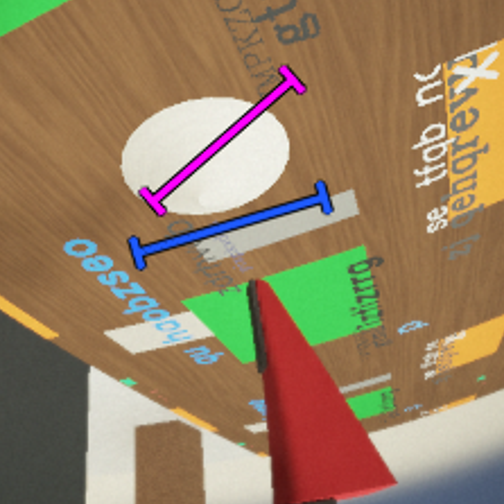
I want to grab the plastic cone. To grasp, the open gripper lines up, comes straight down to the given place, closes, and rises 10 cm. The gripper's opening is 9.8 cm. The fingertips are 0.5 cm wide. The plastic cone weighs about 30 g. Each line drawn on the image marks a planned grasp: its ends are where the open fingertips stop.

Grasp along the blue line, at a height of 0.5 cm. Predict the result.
The fingers miss it, and close on air.
